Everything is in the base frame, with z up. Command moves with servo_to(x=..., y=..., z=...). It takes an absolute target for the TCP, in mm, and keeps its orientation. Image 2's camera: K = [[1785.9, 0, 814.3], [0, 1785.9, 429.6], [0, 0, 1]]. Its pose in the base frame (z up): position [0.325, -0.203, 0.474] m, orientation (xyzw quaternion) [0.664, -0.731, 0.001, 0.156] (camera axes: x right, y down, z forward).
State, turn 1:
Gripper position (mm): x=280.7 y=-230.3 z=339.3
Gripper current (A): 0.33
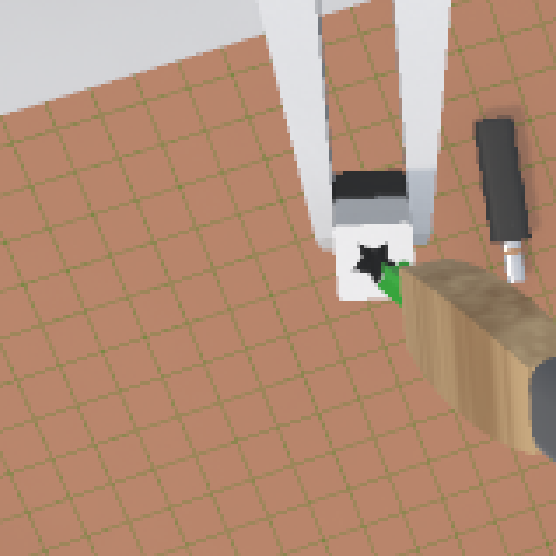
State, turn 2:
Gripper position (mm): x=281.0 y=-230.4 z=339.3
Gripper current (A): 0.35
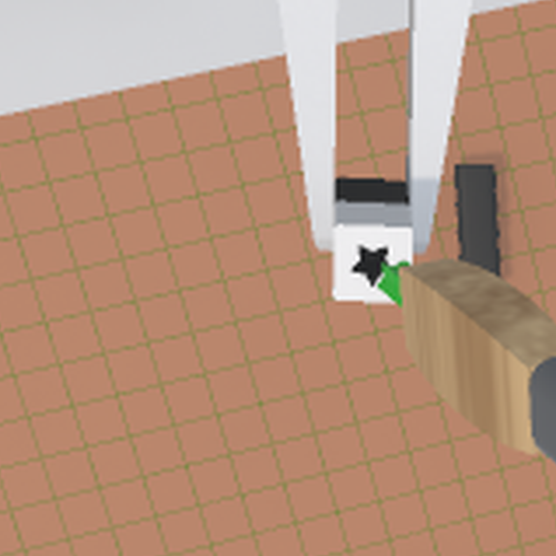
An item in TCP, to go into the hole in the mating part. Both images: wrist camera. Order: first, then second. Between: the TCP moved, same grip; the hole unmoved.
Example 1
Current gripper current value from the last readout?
0.35 A

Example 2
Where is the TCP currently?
x=281.0 y=-230.4 z=339.3

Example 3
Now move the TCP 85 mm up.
servo_to(x=281.0, y=-230.4, z=424.3)
